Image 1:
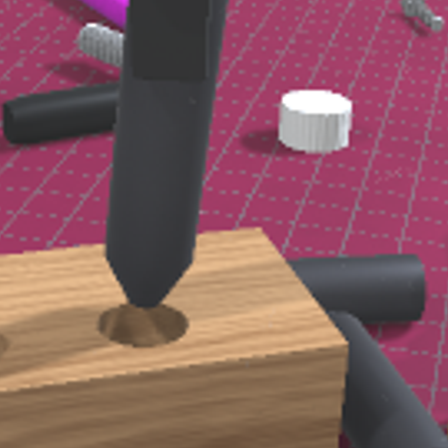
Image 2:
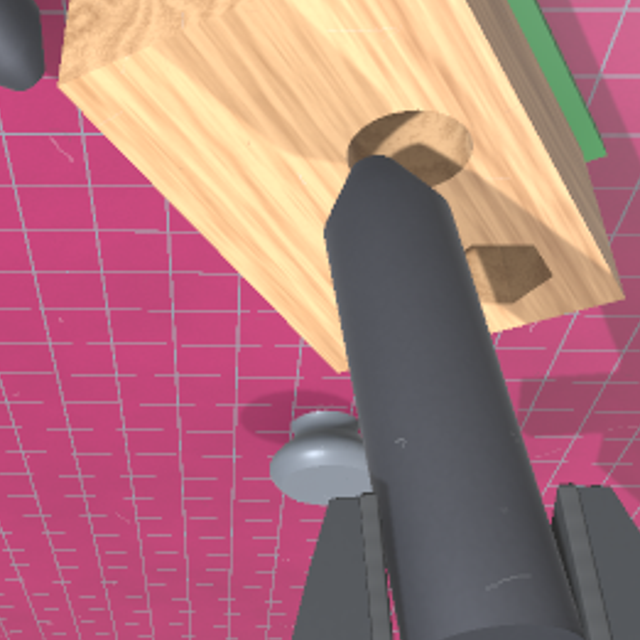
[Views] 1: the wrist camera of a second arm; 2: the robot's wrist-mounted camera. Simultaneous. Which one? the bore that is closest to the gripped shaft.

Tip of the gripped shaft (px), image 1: (144, 298)
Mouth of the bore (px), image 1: (143, 324)
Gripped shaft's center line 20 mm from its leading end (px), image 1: (154, 206)
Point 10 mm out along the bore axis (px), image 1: (143, 276)
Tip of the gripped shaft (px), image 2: (374, 172)
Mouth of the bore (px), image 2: (409, 152)
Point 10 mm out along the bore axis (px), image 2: (418, 210)
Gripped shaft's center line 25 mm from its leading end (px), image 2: (411, 320)
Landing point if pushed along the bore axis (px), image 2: (372, 157)
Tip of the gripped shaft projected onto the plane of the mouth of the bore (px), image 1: (144, 310)
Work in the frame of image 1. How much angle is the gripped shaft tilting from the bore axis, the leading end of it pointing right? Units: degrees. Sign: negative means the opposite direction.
-4.2
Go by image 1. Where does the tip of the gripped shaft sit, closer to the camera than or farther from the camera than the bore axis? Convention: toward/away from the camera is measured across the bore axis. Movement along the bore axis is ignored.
Farther
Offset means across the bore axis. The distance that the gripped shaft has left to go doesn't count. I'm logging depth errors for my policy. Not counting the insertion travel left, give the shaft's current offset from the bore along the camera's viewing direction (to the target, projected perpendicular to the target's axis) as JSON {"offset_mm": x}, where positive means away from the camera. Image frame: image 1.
{"offset_mm": 5.0}
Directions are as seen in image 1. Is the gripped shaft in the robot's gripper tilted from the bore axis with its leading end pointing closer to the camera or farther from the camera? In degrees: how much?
5.4 deg farther
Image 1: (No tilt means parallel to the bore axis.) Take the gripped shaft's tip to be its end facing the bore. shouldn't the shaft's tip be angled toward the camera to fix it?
yes
